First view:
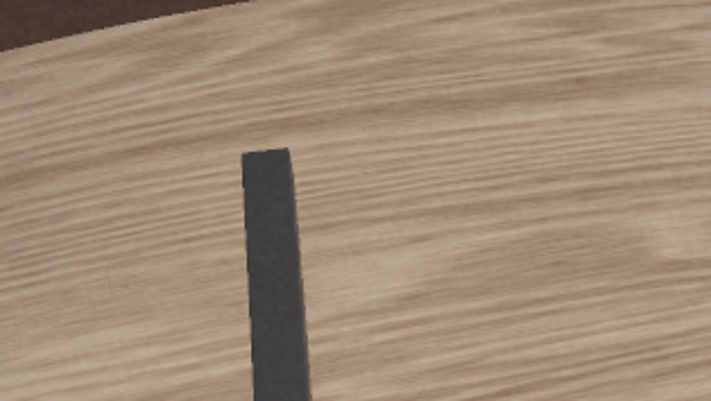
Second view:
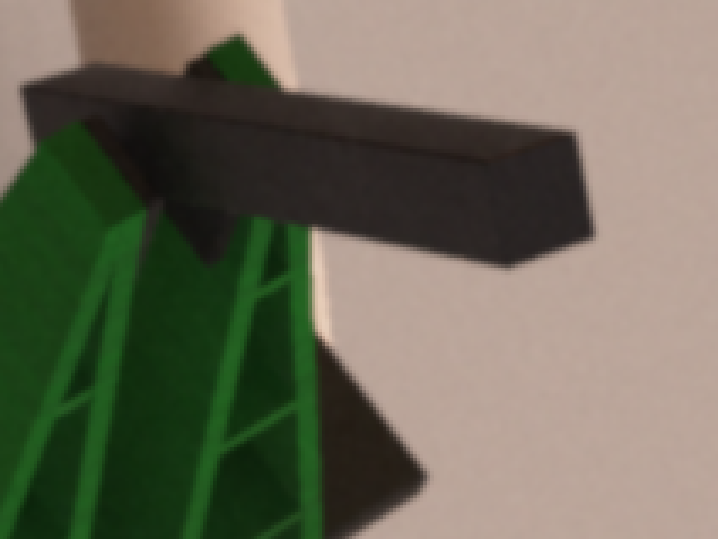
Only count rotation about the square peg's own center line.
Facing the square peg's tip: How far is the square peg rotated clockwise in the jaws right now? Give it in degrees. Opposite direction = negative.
+10.6

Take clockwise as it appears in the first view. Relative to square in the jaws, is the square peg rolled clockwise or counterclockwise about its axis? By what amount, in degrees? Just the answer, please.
Counterclockwise, 10.6°
